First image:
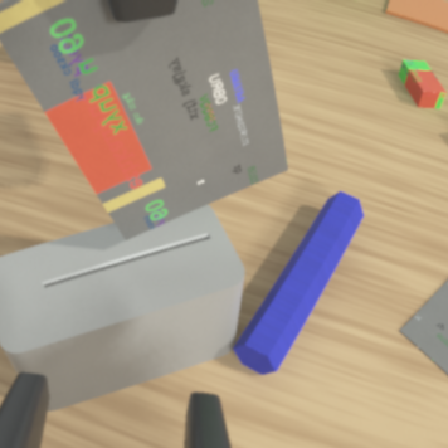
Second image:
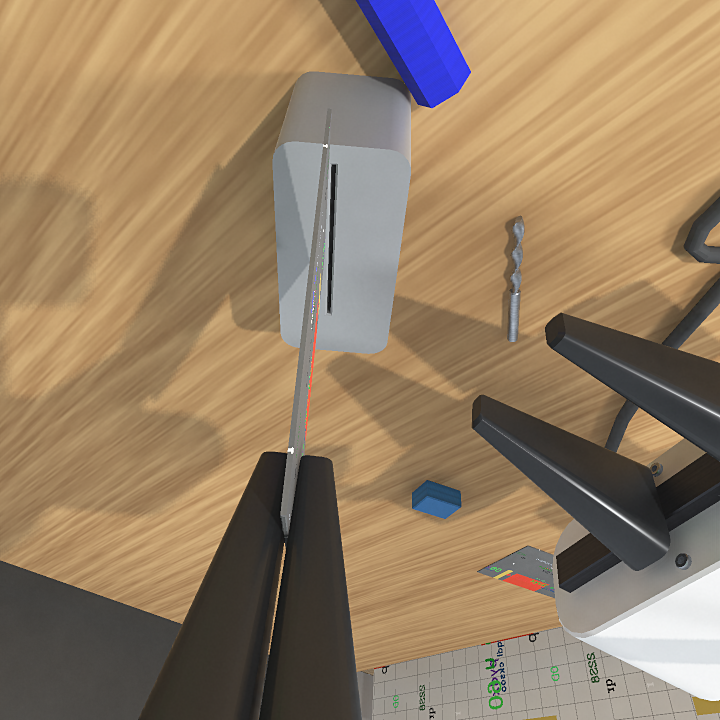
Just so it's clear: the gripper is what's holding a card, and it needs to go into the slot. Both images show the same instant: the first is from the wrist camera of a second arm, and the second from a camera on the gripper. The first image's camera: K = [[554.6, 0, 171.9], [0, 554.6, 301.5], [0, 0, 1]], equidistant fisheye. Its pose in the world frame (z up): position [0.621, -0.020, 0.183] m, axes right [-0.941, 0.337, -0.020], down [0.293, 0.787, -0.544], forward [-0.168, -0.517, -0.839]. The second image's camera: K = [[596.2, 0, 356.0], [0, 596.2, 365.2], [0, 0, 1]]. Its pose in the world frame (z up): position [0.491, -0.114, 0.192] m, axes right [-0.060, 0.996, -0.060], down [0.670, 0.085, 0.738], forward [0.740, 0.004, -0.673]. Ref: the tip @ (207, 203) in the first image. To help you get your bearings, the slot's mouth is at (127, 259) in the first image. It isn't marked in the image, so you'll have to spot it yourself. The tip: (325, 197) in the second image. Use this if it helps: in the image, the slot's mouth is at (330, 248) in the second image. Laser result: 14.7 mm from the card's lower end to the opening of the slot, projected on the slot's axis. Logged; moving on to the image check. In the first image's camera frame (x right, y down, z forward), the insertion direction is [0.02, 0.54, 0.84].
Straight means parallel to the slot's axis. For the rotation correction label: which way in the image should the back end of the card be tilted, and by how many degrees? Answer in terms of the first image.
Right, 14°
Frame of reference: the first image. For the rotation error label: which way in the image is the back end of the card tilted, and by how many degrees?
Left, 14°
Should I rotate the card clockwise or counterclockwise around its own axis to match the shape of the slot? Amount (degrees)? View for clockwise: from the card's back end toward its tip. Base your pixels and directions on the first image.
counterclockwise, 2 degrees
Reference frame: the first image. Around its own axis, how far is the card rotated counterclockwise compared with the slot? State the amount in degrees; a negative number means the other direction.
-2
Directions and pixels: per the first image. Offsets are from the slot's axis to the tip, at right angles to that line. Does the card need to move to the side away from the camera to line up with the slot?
No
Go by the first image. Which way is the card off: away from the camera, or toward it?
away
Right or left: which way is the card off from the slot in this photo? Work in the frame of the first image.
It's off to the right.
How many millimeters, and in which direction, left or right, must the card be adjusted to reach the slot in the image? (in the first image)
25.2 mm, left
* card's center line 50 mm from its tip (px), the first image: (160, 81)
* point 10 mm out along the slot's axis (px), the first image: (124, 239)
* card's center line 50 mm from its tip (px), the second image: (306, 375)
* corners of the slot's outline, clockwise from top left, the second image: (331, 168), (335, 169), (330, 312), (326, 312)
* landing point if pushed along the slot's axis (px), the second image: (330, 167)
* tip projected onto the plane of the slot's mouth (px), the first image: (205, 235)
